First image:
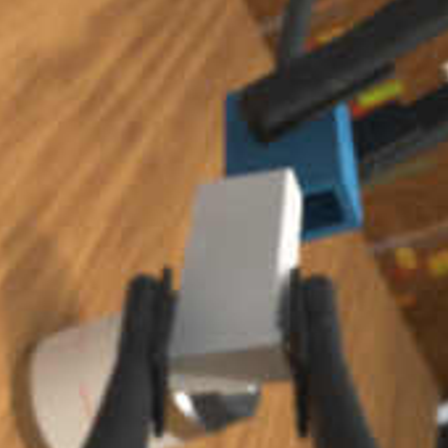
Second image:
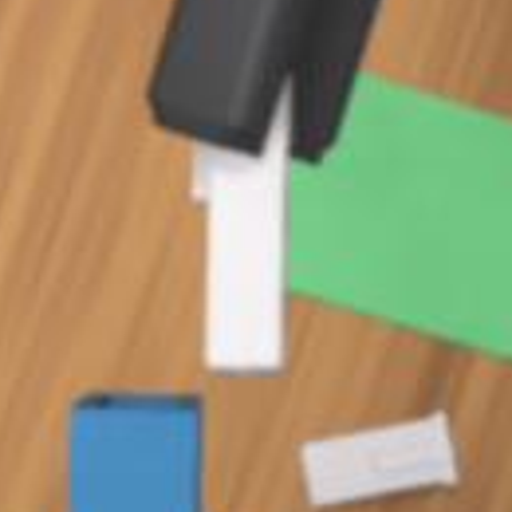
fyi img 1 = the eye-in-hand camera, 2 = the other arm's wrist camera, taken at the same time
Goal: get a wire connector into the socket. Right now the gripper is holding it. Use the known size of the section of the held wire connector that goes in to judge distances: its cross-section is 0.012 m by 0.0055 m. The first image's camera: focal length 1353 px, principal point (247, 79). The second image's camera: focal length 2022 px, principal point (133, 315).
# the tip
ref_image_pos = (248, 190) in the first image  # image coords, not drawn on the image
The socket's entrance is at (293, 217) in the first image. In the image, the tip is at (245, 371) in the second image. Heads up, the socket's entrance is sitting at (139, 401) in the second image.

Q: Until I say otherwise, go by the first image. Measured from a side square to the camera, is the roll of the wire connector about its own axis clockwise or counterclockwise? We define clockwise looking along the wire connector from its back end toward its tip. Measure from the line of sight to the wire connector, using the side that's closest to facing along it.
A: Counterclockwise

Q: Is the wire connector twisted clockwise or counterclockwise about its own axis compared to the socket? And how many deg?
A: 1.8° clockwise

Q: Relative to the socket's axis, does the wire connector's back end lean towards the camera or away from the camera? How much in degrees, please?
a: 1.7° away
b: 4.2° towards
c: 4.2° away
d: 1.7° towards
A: a

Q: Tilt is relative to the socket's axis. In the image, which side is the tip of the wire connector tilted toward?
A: Right

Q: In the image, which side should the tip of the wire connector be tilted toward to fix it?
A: Left

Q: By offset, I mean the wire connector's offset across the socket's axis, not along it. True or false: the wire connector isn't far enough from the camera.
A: True

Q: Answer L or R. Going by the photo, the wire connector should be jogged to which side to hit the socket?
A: R

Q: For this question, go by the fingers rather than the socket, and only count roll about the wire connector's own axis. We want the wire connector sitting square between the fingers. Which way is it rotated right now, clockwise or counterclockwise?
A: Right now it's rotated counterclockwise, by 17.0°.

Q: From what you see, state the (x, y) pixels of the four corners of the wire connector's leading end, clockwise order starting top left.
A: (195, 182), (290, 166), (302, 199), (209, 214)

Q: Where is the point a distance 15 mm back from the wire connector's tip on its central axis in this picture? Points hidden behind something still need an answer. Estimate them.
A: (237, 280)

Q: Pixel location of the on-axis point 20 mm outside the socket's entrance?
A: (299, 334)

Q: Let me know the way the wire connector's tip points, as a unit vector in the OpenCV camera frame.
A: [0.09, -0.61, 0.79]

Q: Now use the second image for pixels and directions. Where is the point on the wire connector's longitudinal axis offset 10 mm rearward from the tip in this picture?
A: (248, 238)

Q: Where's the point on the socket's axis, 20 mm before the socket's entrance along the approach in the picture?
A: (145, 129)

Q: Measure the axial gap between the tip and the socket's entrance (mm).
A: 2.2

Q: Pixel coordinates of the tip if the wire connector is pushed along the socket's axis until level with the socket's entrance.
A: (244, 400)

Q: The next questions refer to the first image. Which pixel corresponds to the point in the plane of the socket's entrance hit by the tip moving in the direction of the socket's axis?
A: (248, 179)
